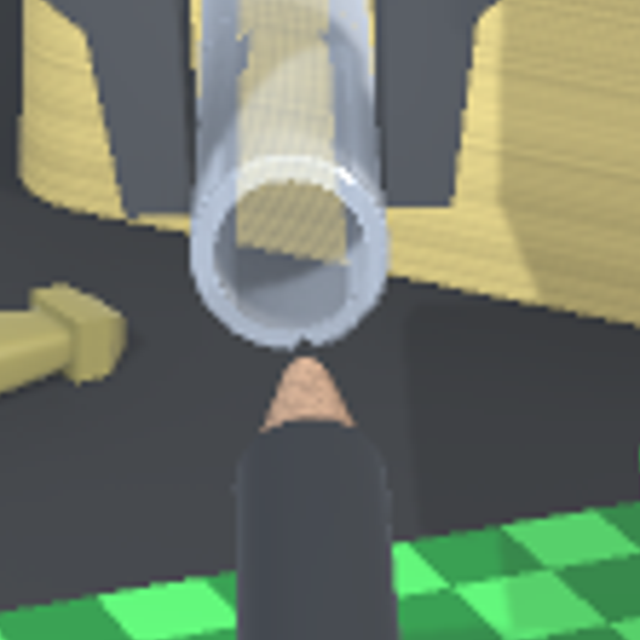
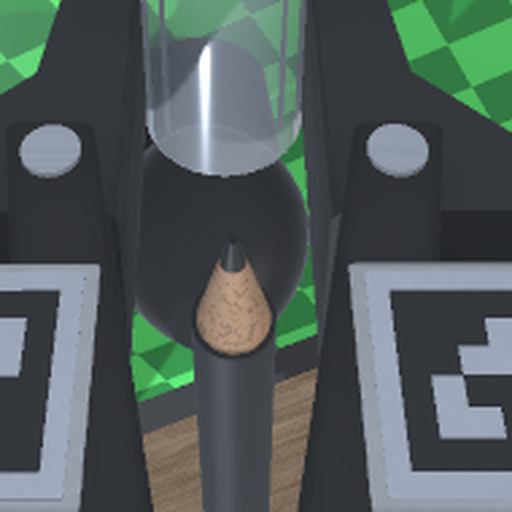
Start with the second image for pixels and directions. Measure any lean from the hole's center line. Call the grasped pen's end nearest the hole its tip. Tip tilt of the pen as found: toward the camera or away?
As found, the tip is tilted 6° toward the camera.
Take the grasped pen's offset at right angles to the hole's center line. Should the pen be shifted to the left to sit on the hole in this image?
Yes
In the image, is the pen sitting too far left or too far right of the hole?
Right
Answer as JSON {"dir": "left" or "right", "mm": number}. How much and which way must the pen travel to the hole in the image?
{"dir": "left", "mm": 1.0}
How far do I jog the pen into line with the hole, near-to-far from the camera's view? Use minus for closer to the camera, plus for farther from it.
+1.4 mm
